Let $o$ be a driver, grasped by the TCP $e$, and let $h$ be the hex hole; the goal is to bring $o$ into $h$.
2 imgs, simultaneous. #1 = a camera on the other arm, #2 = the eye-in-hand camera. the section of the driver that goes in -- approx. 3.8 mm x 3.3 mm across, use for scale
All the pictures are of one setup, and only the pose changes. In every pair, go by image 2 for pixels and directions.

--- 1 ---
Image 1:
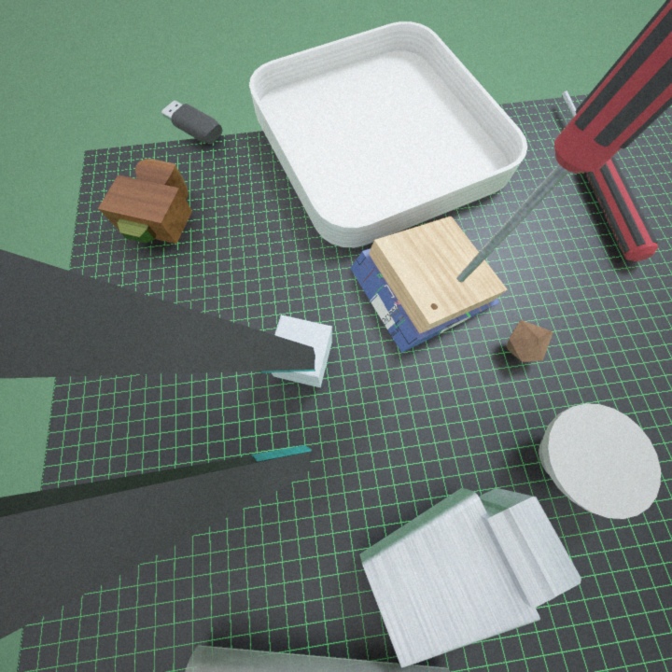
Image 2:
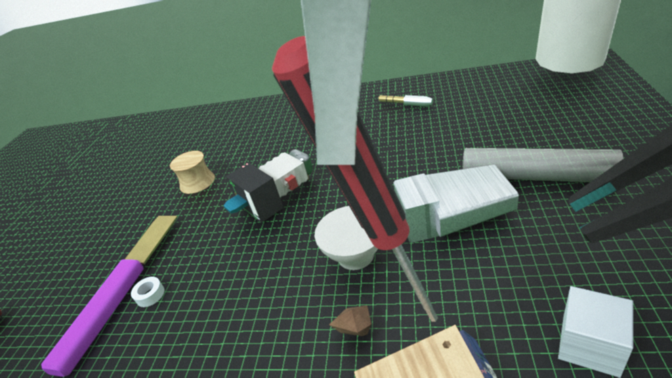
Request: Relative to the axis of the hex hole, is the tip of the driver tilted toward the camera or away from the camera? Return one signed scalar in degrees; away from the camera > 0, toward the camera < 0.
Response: 1

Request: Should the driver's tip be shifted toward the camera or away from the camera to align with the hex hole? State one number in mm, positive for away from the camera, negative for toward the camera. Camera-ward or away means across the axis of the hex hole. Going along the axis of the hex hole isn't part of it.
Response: 0.0

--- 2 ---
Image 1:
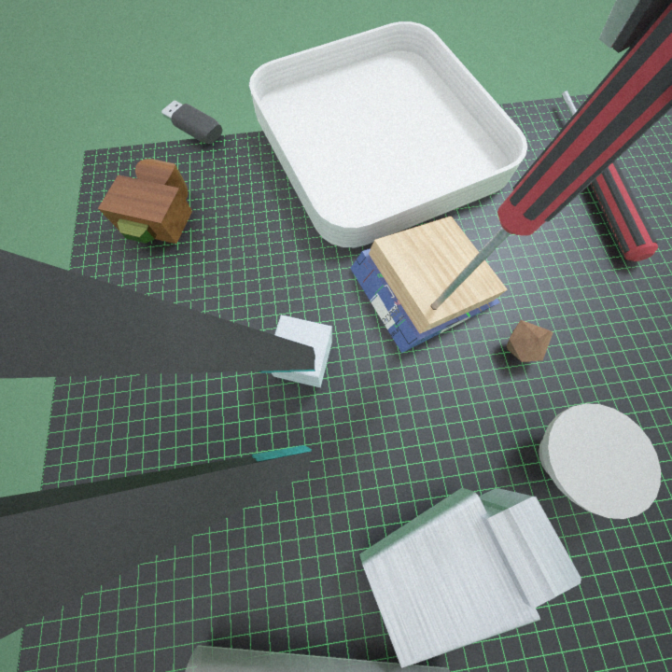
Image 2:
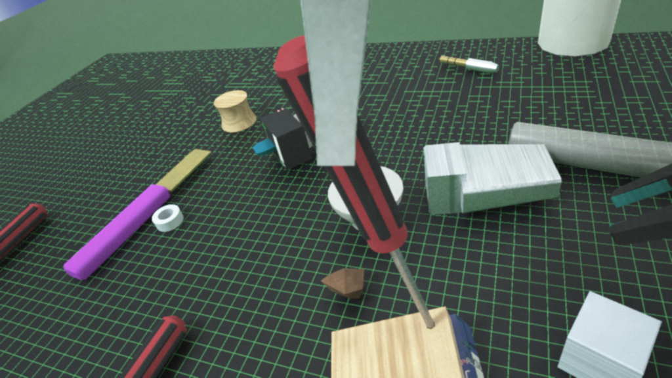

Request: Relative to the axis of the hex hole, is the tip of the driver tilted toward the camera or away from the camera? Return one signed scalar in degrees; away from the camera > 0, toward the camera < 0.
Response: 0

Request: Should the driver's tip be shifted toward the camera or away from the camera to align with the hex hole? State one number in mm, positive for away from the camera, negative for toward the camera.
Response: 0.0
